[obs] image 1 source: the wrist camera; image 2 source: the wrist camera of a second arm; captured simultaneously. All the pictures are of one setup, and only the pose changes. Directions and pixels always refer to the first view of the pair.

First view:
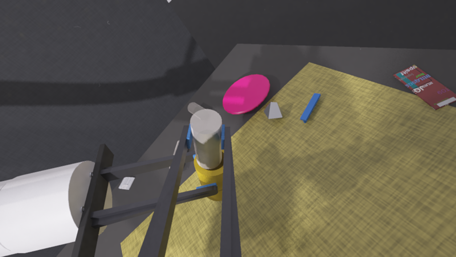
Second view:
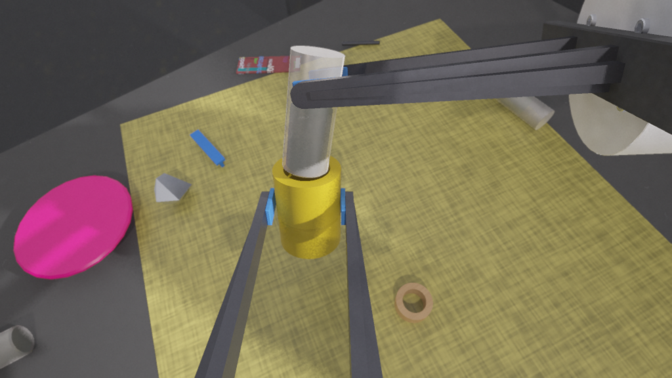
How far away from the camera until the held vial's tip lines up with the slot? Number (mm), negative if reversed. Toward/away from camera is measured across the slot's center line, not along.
-0.7
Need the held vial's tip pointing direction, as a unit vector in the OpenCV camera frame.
[-0.02, 0.59, 0.81]

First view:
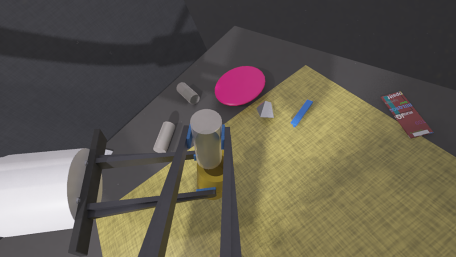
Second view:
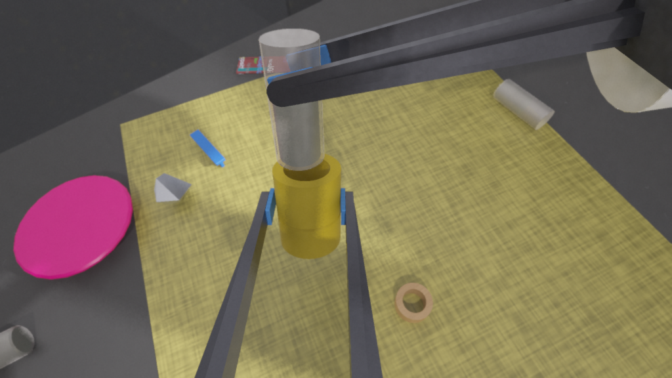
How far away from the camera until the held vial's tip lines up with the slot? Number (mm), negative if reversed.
-0.7
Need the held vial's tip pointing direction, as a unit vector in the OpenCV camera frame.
[-0.02, 0.59, 0.81]
